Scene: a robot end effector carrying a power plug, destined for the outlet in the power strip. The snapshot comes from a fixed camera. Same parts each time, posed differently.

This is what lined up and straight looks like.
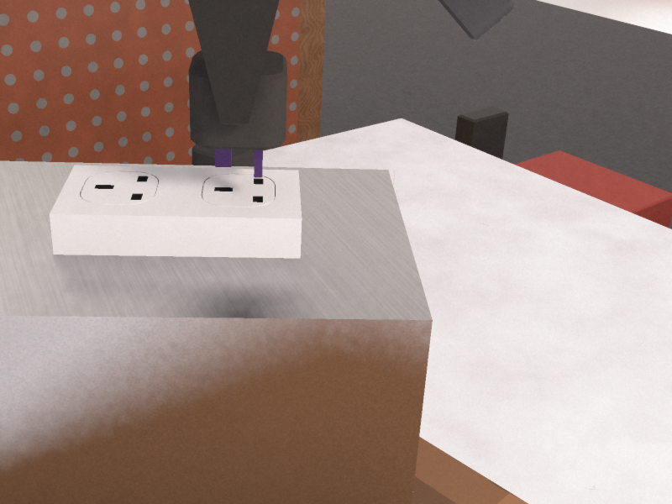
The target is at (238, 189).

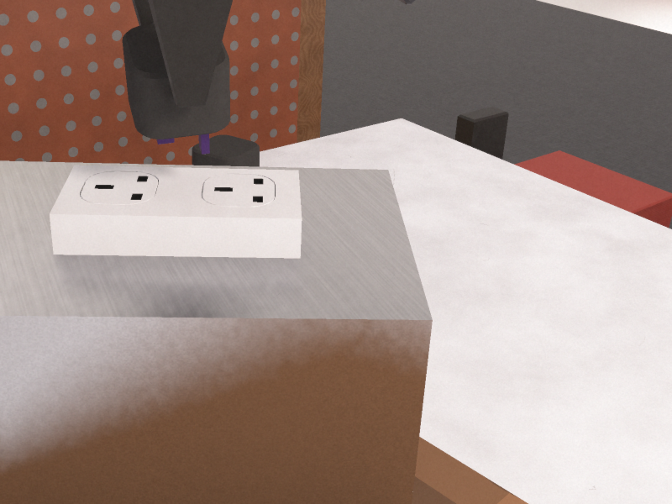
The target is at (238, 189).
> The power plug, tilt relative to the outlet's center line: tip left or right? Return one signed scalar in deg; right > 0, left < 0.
1
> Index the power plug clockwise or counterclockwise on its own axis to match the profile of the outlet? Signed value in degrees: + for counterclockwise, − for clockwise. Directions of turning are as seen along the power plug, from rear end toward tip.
-15
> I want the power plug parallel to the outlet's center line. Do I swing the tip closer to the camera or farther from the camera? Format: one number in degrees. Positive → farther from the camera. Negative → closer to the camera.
-16

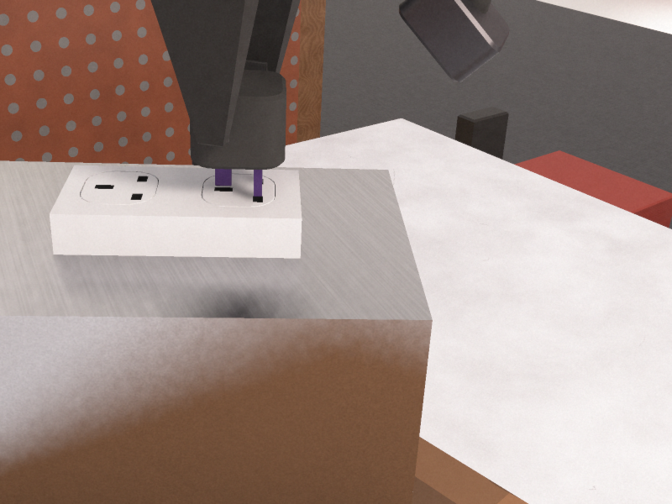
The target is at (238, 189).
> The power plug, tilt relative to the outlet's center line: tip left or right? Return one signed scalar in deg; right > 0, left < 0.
0
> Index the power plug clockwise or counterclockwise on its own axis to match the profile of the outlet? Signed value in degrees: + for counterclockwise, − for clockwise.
0
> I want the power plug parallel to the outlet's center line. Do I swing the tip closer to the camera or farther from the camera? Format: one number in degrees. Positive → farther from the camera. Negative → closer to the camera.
0

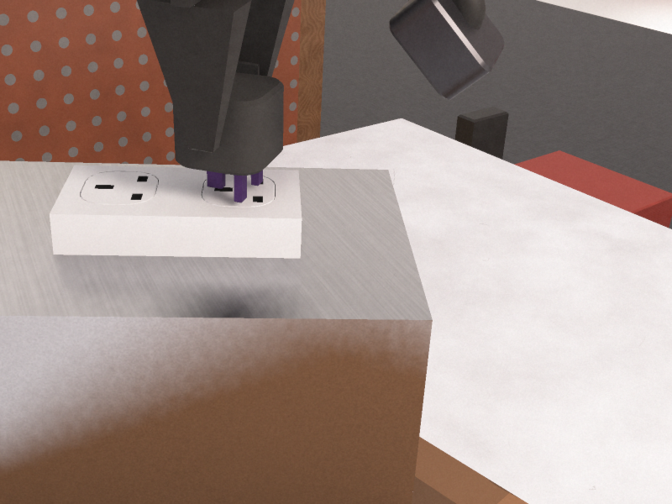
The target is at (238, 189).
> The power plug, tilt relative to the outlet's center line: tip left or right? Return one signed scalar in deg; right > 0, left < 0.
1
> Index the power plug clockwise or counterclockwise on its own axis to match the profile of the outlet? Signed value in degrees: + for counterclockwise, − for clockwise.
20
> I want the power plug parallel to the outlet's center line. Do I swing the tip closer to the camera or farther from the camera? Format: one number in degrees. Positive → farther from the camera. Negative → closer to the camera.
0

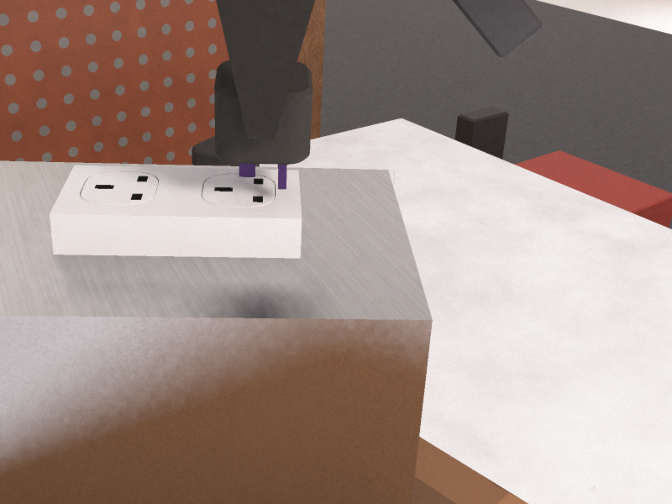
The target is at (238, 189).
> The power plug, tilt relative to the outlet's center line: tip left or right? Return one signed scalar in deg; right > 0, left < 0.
0
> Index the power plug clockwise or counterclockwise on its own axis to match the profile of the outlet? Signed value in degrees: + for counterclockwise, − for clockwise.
0
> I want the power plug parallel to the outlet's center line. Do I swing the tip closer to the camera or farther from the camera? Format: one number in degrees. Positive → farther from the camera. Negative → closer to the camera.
-4

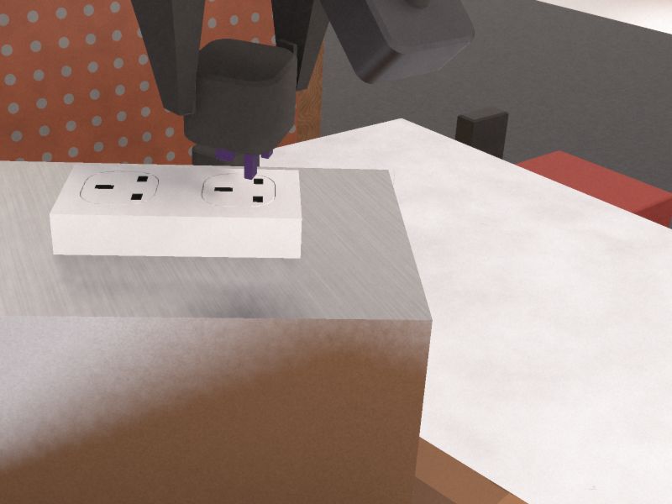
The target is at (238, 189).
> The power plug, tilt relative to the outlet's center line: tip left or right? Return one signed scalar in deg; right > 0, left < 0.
0
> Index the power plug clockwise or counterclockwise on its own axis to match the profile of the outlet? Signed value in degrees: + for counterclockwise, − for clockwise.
20
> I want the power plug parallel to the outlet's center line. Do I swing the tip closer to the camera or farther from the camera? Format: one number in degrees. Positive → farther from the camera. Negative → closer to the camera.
-7

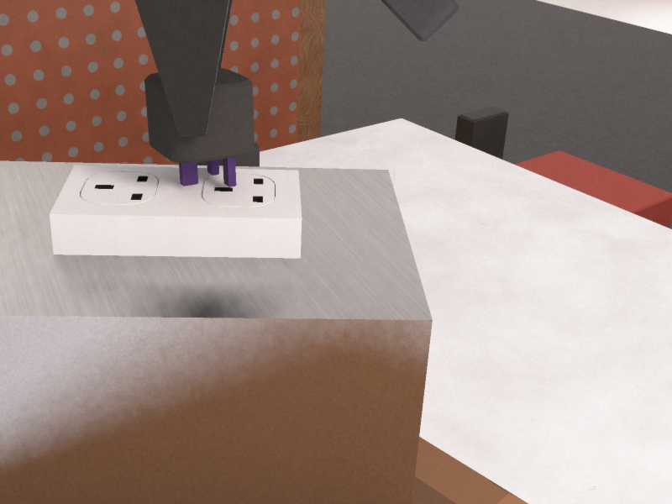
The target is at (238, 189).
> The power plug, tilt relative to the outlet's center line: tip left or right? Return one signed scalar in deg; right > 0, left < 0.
2
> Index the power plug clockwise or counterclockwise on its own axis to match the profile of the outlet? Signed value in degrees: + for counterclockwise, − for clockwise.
-25
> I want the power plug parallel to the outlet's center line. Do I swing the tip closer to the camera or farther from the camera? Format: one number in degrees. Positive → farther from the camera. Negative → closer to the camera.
6

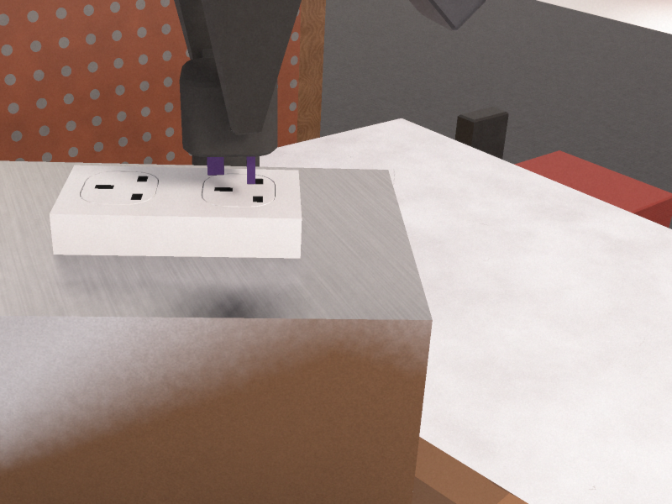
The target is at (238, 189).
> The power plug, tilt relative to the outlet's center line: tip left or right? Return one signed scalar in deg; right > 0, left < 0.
1
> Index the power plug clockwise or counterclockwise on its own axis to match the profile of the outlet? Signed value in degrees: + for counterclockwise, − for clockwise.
-2
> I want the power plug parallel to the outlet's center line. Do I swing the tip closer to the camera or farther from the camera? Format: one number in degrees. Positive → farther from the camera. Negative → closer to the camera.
1
